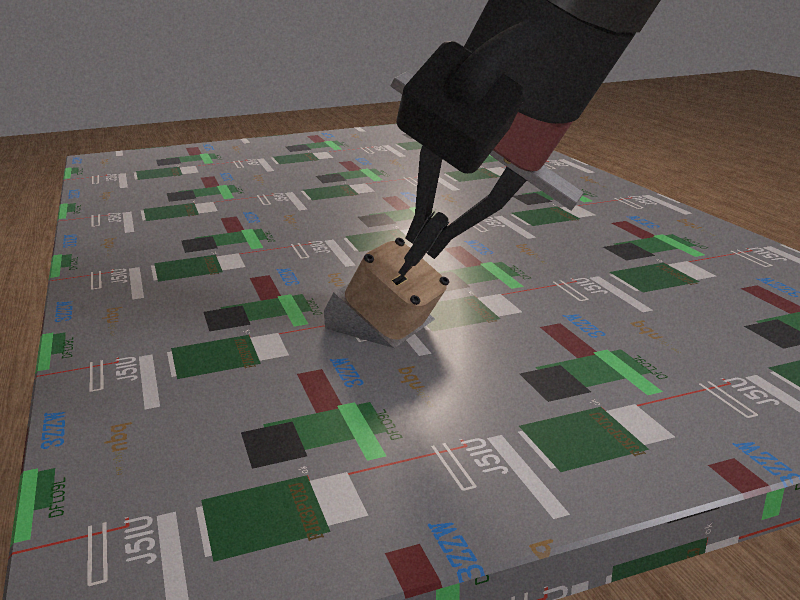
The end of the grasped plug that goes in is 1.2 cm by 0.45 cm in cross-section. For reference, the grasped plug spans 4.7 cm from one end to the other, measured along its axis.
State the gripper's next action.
Swing the grasped plug's back end 3° left and 3° farther from the camera, pivoting on its tip. Turn it 10° clockwise, as seen from its back end. Move the grasped plug 0.6 mm farther from the camera. Then push it straight in.
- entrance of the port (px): (399, 279)
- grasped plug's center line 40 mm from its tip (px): (434, 227)
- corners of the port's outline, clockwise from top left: (391, 280), (402, 274), (407, 279), (396, 285)
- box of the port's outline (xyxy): [391, 274, 407, 285]
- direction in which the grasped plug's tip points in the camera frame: [-0.44, 0.62, 0.65]
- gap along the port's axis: 9.0 mm
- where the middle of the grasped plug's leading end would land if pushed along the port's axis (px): (398, 280)
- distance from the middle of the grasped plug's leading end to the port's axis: 0.7 mm
